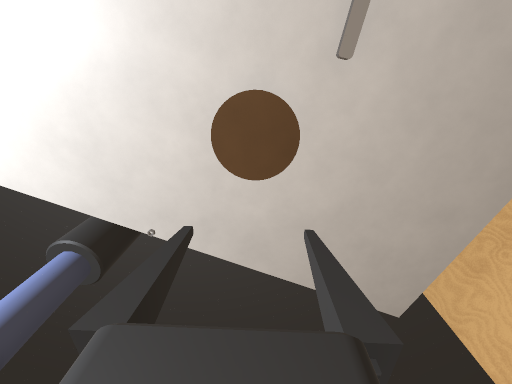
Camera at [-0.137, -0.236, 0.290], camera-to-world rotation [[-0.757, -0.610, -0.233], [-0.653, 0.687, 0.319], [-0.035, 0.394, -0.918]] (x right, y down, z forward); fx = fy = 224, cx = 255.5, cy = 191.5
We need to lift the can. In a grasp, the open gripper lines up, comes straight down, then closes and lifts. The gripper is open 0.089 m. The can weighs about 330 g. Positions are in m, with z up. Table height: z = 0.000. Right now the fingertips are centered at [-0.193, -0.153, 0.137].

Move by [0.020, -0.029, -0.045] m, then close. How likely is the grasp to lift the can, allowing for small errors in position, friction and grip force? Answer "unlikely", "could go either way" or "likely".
unlikely

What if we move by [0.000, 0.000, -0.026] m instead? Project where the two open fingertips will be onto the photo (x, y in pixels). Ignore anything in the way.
[201, 213] and [299, 216]

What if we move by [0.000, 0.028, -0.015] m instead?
[180, 240] and [278, 243]
